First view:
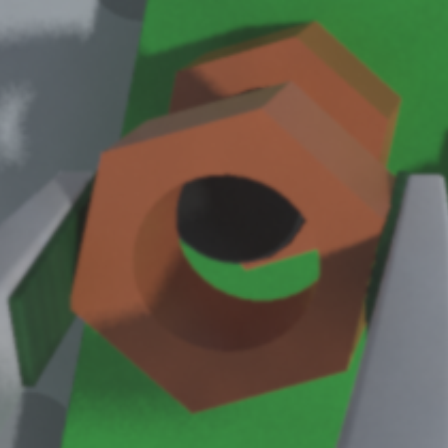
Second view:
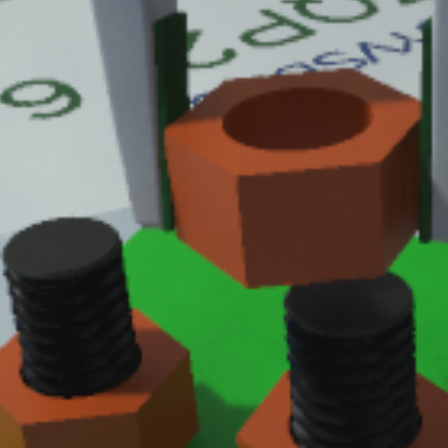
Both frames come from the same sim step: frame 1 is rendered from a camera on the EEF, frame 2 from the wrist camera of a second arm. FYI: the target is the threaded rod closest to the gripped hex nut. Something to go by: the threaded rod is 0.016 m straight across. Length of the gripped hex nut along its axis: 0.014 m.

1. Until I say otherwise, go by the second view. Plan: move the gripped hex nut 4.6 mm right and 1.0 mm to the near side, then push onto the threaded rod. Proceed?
Yes. It's already straight, so go ahead.
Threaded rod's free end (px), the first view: (233, 196)
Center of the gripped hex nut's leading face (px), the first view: (259, 220)
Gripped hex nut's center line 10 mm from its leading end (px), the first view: (235, 251)
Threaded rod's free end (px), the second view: (348, 295)
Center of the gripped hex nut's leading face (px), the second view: (304, 227)
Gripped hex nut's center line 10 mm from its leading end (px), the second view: (299, 148)
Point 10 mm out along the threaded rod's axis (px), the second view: (344, 219)
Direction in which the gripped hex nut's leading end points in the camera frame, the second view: [0.07, 0.85, 0.52]
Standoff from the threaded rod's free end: 8.8 mm
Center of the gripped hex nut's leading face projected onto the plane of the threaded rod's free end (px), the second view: (309, 293)
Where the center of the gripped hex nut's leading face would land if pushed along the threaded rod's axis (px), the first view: (278, 196)
